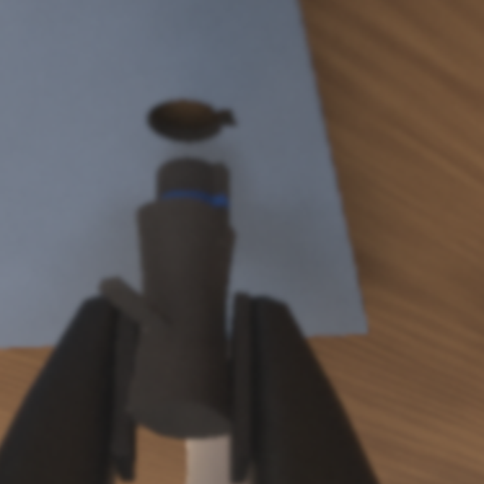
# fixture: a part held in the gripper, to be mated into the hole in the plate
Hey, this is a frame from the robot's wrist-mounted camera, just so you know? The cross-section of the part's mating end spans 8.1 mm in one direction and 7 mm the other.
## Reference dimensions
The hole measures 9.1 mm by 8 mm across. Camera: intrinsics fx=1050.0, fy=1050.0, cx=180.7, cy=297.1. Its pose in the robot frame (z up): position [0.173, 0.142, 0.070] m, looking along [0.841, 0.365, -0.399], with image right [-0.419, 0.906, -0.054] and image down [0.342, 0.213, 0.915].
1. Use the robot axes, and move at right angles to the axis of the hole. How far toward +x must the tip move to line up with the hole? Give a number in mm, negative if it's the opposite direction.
-2.0
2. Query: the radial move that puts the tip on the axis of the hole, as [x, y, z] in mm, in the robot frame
[-2.0, -1.5, 0.0]
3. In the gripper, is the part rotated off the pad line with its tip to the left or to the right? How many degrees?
0°
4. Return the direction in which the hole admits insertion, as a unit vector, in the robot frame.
[0.00, 0.00, -1.00]
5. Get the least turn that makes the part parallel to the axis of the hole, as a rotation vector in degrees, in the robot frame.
[2, 1, 0]
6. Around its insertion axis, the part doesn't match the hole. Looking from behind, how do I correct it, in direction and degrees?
Clockwise by 11°
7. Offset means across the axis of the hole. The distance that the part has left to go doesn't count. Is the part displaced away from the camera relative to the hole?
Yes
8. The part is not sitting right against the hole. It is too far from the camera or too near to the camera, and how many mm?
Too far from the camera, by 2.4 mm.
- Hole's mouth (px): (185, 121)
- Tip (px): (188, 173)
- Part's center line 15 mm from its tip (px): (185, 299)
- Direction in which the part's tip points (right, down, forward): [0.02, -0.91, 0.40]
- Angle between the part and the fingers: 0°
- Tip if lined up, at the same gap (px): (183, 161)
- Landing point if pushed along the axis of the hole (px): (190, 133)
